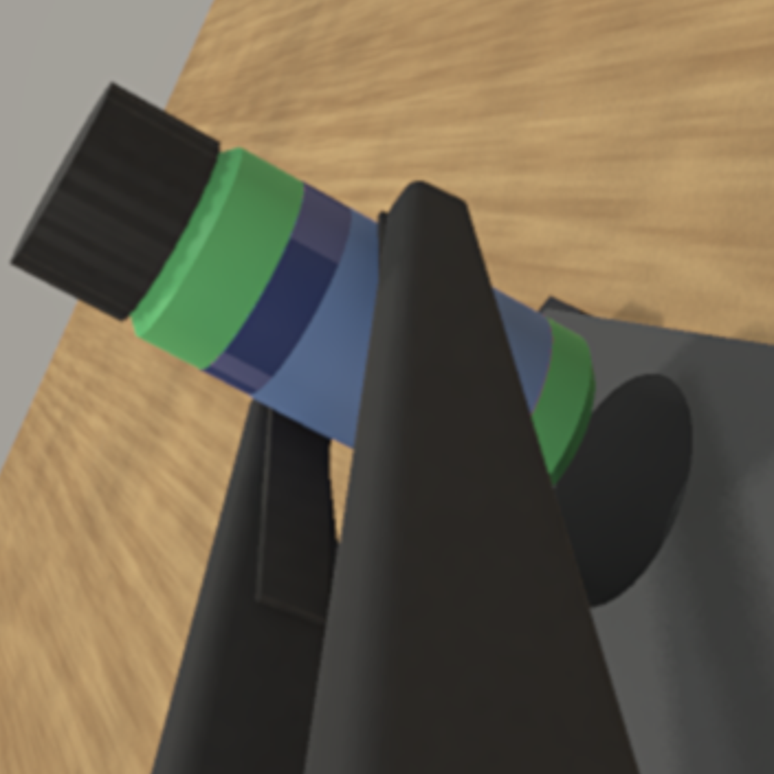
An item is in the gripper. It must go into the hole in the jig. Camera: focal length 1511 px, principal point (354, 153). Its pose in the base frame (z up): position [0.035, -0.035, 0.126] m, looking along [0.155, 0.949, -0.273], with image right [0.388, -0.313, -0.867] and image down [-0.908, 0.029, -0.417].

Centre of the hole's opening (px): (615, 487)
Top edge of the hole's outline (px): (661, 374)
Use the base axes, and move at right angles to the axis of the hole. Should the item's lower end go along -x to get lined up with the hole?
Yes
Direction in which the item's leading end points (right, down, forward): [0.85, 0.48, 0.20]
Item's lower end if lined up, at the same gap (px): (530, 450)
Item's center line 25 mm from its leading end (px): (340, 322)
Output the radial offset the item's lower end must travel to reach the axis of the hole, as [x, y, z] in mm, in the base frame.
[-2.2, 2.0, 0.0]
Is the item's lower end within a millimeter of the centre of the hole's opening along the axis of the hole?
No
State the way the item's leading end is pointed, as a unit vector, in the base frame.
[-0.08, -0.06, -1.00]
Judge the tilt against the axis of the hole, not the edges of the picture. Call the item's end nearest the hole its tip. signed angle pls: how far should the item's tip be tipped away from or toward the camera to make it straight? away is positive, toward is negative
+4°
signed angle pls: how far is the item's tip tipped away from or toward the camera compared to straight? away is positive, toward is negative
-4°
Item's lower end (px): (546, 433)
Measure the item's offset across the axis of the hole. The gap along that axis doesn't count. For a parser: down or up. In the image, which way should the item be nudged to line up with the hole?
down
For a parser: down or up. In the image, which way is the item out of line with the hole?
up
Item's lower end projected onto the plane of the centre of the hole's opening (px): (632, 471)
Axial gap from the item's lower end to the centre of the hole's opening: 11 mm
